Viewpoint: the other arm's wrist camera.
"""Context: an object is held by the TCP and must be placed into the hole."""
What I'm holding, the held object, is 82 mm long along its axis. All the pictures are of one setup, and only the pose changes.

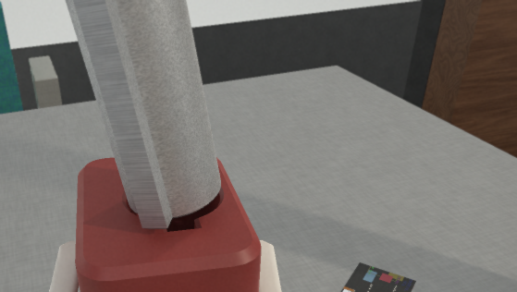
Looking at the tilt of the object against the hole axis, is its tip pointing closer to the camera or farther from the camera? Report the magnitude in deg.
Farther, 2°
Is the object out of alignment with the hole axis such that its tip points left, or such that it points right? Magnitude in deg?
Right, 10°
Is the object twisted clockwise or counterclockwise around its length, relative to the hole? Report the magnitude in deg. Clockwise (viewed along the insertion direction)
Clockwise, 25°
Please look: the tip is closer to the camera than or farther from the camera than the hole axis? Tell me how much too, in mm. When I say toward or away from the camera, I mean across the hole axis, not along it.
Closer, 4 mm
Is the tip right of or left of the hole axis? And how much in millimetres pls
Right, 1 mm

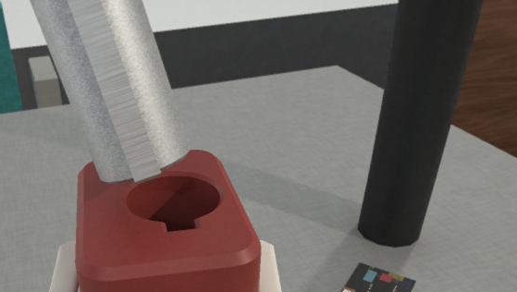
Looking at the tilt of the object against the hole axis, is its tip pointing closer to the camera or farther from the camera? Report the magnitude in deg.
Closer, 12°
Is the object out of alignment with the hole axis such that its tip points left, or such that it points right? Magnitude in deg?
Right, 15°
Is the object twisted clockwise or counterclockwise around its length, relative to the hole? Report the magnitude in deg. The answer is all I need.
0°
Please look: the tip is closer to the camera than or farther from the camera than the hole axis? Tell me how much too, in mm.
Closer, 1 mm
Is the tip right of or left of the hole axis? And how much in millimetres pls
Left, 7 mm

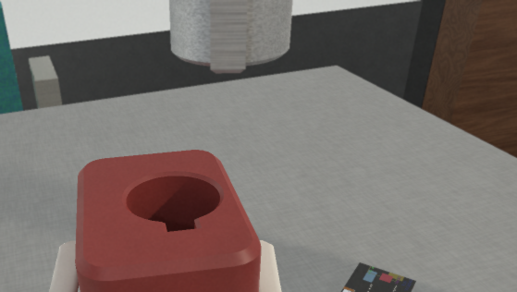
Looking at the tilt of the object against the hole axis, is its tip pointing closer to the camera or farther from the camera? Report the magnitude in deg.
0°
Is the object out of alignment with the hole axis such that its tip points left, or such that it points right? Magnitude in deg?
0°
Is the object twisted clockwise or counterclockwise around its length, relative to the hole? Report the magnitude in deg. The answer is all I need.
Clockwise, 14°
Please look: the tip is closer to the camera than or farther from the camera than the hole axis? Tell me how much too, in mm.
Closer, 11 mm
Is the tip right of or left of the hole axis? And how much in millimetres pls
Right, 14 mm

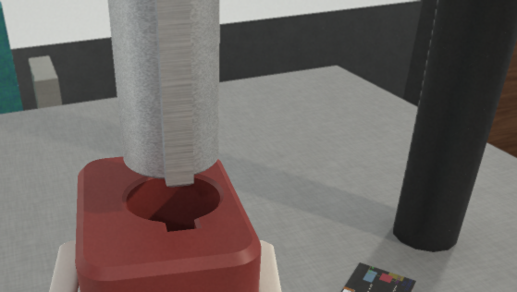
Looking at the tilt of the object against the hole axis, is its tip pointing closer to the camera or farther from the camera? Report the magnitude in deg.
0°
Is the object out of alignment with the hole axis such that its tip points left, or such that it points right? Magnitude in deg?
0°
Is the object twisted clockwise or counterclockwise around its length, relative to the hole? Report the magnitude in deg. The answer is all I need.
0°
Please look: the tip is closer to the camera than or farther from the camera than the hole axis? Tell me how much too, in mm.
0 mm
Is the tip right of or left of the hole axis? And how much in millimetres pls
0 mm

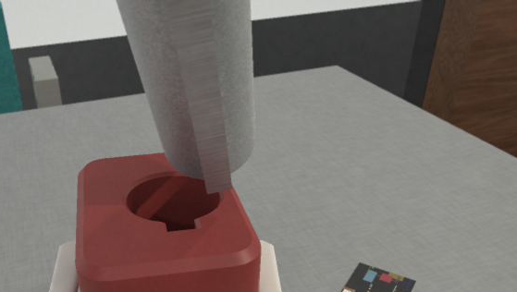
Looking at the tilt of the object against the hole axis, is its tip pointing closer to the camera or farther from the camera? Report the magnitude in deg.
Farther, 32°
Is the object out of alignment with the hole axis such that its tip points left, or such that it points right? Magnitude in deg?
Right, 7°
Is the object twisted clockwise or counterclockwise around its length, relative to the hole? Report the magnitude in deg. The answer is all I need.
Clockwise, 3°
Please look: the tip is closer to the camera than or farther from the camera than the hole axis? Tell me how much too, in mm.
Farther, 6 mm
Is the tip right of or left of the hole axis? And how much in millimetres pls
Right, 10 mm

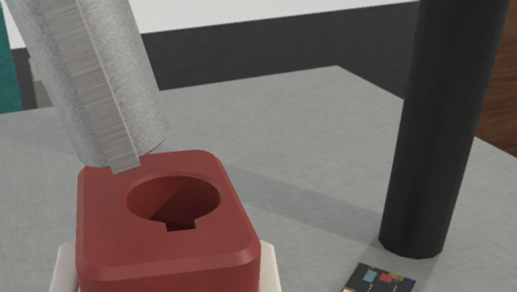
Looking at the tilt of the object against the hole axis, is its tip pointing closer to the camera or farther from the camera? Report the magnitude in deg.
Farther, 3°
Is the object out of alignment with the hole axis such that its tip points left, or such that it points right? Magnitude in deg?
Right, 15°
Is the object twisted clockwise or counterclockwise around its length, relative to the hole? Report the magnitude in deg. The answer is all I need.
Clockwise, 1°
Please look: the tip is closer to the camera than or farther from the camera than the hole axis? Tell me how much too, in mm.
Closer, 1 mm
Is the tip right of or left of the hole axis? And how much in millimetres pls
Left, 11 mm
